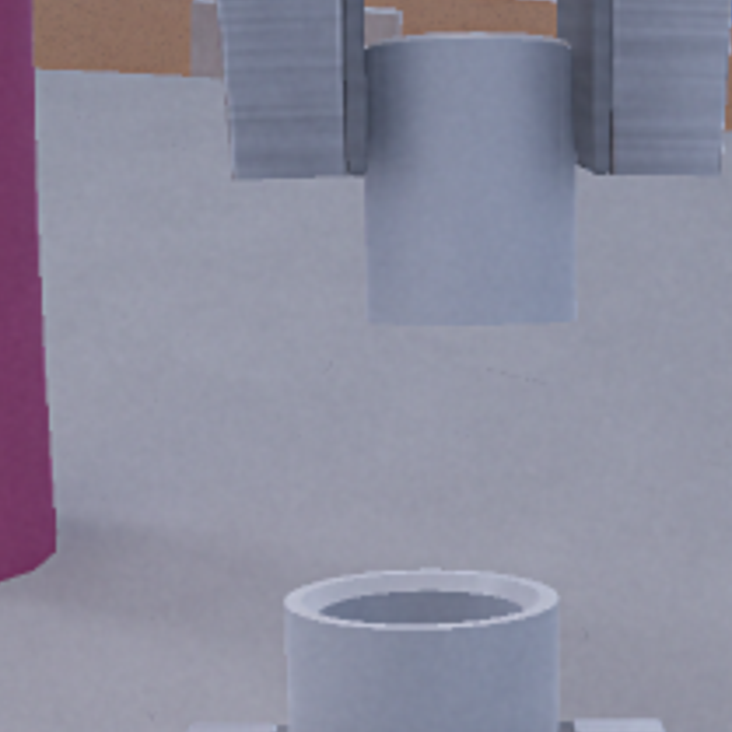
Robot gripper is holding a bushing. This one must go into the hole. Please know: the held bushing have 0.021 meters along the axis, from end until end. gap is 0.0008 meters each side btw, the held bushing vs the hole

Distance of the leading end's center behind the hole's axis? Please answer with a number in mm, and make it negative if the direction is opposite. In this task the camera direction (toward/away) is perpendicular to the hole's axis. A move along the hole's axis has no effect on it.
-9
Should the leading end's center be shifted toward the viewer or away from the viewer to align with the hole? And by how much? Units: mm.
9 mm away
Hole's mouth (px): x=421, y=597
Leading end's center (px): x=471, y=319
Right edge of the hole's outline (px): x=525, y=595
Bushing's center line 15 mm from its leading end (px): x=468, y=123
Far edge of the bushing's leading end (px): x=470, y=315
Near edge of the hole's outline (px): x=420, y=620
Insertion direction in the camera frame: [0.02, 0.96, 0.28]
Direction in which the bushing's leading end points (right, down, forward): [0.02, 0.96, 0.28]
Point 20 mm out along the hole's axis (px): x=417, y=357
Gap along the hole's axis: 23 mm
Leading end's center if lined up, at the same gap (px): x=416, y=315
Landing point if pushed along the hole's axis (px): x=475, y=620
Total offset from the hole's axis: 10 mm
